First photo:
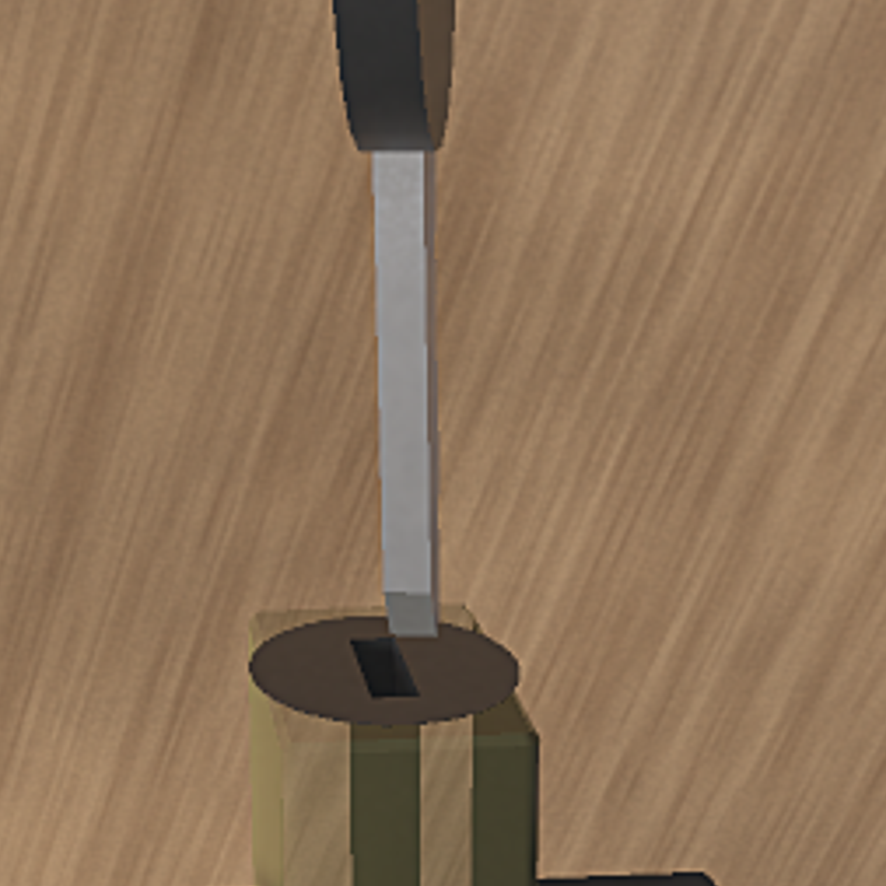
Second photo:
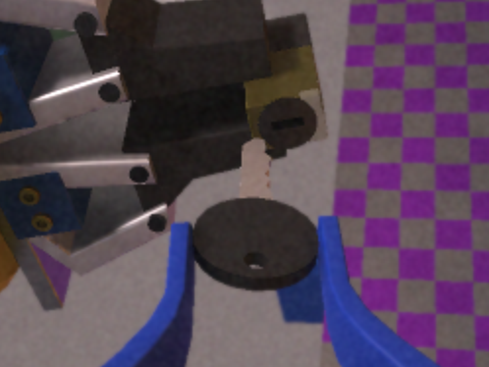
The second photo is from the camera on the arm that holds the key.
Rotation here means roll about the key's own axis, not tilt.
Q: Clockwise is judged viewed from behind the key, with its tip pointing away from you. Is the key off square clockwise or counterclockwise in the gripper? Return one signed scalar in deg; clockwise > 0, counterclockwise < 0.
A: 6

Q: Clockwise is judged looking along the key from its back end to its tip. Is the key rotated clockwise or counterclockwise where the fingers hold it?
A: clockwise
